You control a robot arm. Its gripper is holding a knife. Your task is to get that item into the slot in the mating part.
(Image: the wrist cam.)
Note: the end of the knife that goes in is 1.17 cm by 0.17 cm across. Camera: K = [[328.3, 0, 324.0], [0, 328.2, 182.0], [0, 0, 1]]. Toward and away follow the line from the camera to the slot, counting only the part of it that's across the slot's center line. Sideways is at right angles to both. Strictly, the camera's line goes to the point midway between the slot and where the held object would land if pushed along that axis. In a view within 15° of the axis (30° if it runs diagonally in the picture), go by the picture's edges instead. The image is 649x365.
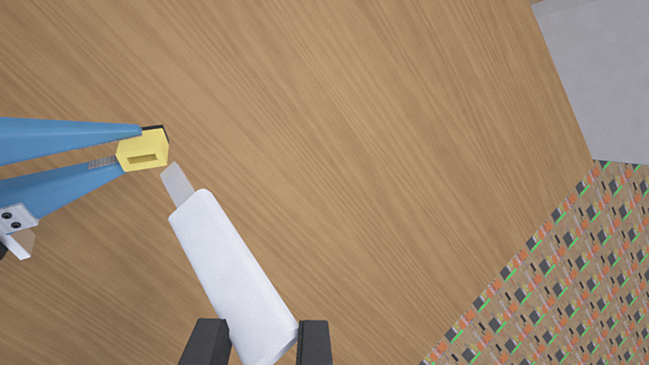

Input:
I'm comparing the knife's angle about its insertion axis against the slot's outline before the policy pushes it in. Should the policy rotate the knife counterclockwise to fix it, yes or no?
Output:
No.
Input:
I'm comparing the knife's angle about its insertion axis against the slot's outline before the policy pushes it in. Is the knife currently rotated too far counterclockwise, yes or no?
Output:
Yes.
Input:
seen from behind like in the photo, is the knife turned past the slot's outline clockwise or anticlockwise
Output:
anticlockwise
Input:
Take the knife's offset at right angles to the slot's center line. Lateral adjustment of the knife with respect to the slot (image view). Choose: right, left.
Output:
Left
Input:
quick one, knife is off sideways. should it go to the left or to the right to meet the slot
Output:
to the left
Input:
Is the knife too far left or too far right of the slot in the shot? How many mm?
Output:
Right, 13.2 mm
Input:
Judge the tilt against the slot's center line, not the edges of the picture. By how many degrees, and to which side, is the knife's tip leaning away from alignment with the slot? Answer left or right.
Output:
21 degrees, left
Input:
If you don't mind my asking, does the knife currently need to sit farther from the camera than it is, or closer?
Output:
farther
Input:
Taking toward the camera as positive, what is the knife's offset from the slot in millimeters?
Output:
6.2 mm
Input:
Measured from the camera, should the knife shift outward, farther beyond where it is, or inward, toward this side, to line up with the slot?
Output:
Outward
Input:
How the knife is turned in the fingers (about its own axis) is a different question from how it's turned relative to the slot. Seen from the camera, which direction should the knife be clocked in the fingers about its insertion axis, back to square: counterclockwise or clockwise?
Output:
clockwise
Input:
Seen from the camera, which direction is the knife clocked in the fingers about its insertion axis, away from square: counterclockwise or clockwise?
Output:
counterclockwise
